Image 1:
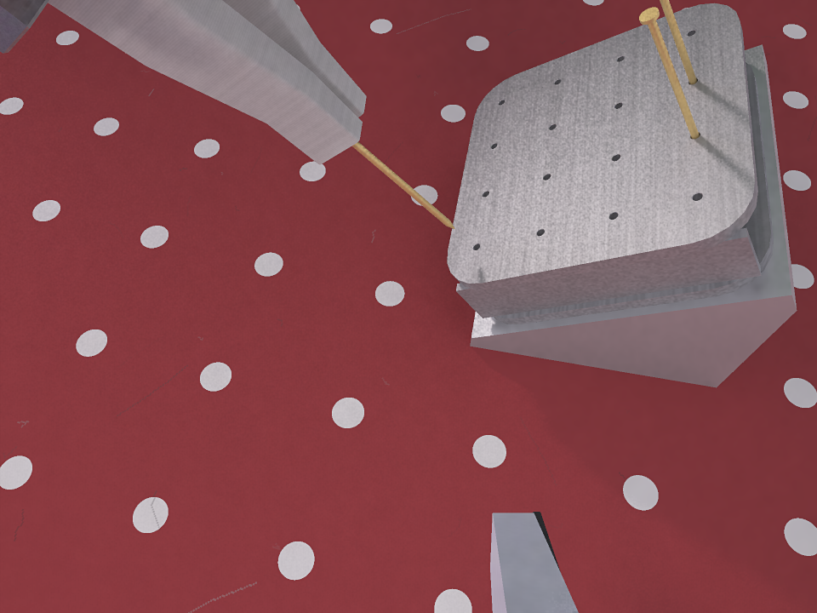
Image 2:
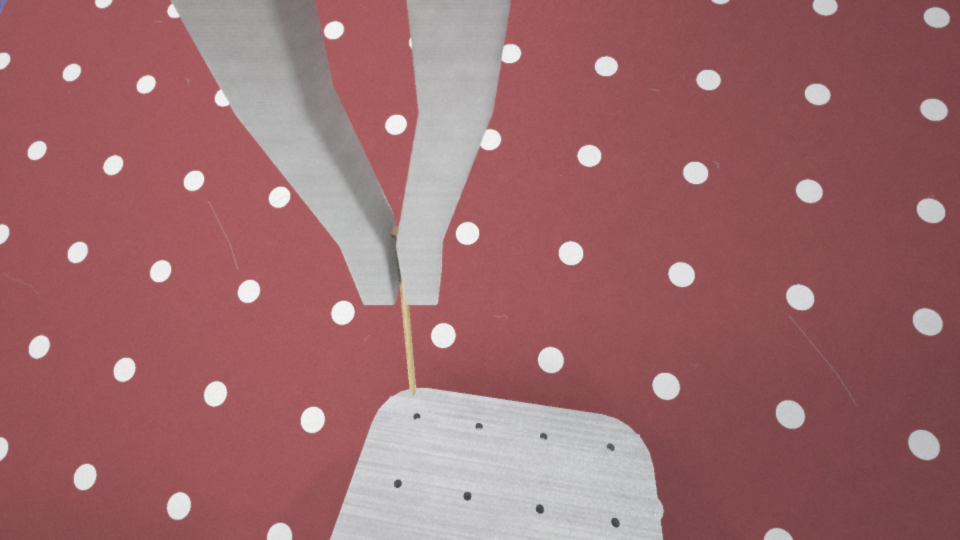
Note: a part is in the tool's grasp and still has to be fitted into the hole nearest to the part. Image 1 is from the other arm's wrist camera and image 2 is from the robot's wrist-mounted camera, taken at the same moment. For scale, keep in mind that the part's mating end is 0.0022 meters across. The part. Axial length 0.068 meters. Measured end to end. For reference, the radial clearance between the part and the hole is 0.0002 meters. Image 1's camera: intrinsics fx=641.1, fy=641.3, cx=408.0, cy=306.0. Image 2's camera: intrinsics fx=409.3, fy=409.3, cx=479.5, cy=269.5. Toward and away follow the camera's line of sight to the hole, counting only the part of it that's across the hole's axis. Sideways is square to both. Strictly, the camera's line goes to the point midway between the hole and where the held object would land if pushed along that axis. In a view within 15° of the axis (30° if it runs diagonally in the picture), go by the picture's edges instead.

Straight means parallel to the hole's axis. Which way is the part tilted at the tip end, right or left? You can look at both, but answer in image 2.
Left
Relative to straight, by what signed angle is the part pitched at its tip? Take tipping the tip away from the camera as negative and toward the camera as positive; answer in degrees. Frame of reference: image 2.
+8°
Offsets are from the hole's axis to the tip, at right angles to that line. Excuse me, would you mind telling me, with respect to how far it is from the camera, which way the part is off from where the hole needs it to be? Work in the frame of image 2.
Too far from the camera
